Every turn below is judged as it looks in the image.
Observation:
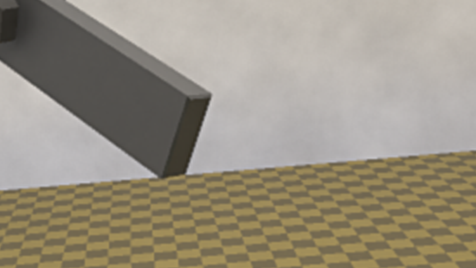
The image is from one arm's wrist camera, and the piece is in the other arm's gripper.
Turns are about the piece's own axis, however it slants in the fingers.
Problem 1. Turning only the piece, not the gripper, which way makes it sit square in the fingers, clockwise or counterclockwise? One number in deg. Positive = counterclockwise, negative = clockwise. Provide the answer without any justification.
8.7
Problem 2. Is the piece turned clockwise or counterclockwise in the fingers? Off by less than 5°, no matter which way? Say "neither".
clockwise
